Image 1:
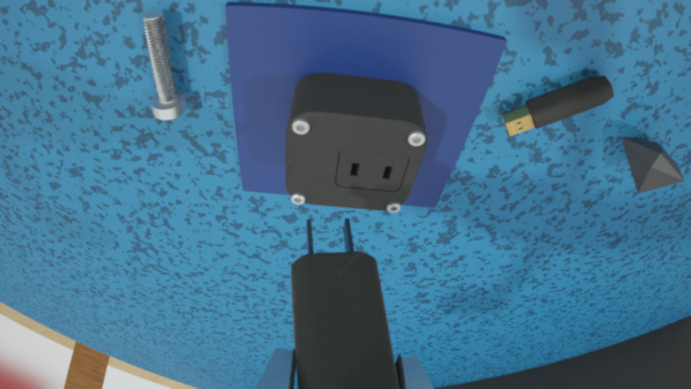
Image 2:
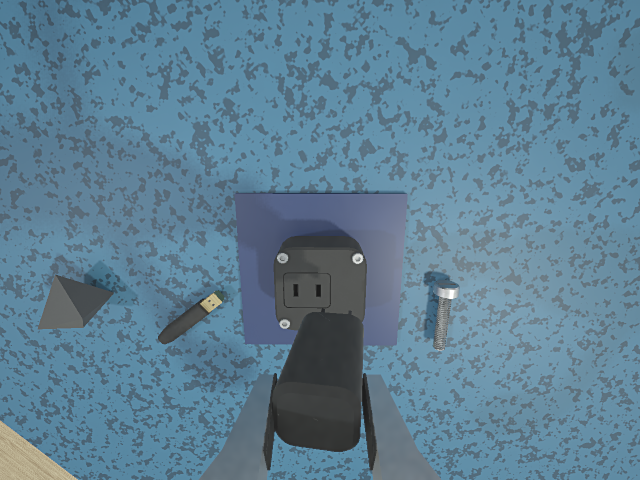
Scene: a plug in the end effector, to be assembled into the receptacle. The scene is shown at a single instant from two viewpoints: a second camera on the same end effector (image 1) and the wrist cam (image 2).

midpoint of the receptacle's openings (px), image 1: (371, 171)
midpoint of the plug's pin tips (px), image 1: (327, 223)
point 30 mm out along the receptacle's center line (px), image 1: (372, 237)
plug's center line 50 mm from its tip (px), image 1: (344, 371)
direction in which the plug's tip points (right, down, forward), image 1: [-0.12, -0.77, 0.62]
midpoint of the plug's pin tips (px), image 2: (336, 315)
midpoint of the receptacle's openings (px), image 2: (307, 290)
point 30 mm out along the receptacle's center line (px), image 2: (303, 317)
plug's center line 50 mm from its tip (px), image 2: (321, 392)
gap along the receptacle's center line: 26.3 mm
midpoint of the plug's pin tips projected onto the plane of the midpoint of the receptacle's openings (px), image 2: (334, 292)
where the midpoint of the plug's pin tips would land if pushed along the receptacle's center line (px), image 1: (330, 166)

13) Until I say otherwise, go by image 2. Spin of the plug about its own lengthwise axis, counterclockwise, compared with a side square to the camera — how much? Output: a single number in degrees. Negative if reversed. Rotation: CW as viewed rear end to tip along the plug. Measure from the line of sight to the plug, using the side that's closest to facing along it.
10

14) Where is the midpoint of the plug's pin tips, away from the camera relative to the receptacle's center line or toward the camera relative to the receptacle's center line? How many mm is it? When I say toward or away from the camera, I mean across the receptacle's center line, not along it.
away, 0.3 mm

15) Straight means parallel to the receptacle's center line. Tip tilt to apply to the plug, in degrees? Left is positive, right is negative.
+8°

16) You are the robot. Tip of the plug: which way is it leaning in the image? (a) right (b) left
a
